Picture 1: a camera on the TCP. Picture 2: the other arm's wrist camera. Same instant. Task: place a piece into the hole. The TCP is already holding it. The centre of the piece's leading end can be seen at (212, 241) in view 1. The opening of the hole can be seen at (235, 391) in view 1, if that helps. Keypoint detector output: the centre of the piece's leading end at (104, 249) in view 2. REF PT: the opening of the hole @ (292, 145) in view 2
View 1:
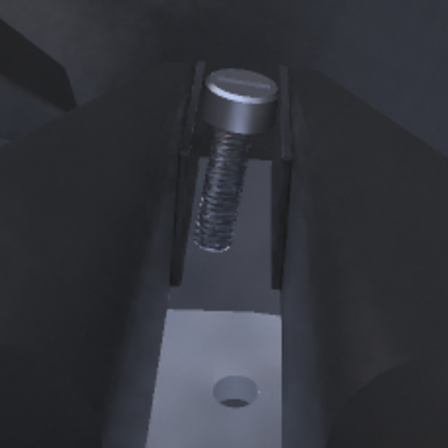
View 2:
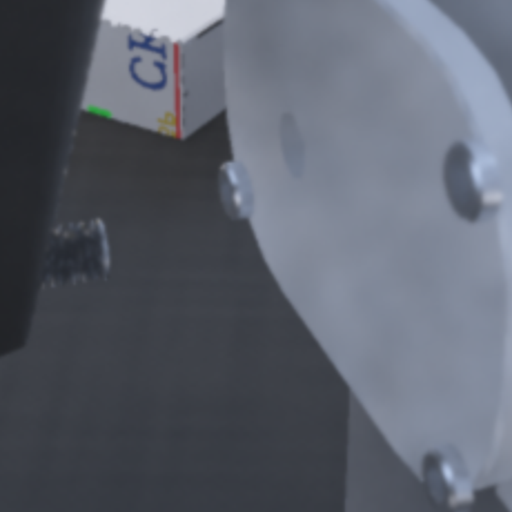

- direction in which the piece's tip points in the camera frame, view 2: [0.93, -0.13, 0.34]
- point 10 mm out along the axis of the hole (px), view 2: (177, 164)
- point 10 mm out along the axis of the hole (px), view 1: (241, 317)

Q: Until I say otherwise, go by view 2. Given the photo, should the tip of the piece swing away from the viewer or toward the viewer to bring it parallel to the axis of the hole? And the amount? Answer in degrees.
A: away, 5.7 deg
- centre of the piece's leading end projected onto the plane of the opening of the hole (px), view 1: (203, 368)
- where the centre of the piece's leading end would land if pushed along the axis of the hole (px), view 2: (310, 210)
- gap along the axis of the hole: 17.5 mm

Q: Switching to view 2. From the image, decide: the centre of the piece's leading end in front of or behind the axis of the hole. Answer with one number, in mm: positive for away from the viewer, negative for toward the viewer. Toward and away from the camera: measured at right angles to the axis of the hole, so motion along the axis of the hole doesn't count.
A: -1.5

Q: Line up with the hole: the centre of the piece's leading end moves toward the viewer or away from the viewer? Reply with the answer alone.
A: away
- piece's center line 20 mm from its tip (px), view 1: (241, 92)

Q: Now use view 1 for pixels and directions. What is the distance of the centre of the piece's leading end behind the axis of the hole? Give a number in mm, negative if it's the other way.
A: 4.0

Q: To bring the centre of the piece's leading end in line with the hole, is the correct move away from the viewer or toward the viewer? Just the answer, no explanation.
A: toward
